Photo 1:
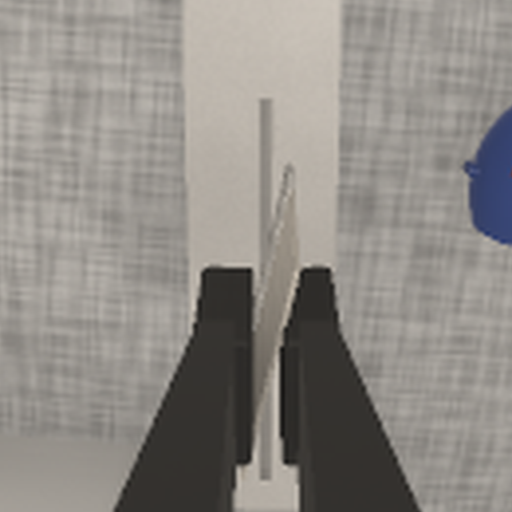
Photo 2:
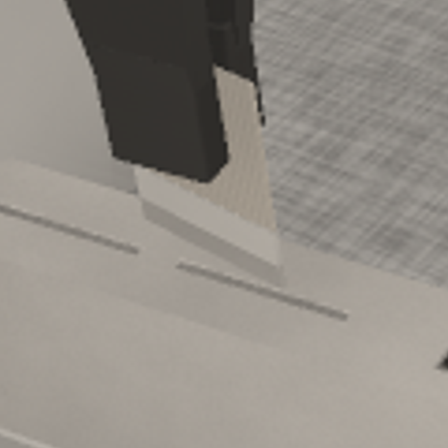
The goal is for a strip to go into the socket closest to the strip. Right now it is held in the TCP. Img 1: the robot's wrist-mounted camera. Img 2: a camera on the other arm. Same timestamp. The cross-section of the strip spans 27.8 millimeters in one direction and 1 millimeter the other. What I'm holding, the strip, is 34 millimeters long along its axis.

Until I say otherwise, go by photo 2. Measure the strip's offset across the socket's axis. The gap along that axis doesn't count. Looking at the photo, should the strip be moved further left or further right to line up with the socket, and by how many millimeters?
Further right, 5.9 mm

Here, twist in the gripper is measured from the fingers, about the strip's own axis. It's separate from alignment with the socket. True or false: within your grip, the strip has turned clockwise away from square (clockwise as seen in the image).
True

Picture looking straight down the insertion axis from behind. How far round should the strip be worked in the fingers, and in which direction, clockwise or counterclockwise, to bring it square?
12.4° counterclockwise

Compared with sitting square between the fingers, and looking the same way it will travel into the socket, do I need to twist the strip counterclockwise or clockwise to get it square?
counterclockwise

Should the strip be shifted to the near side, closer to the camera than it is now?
Yes

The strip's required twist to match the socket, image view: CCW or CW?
CCW

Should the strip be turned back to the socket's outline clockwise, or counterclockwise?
counterclockwise

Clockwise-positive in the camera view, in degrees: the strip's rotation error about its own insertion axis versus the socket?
12.4°
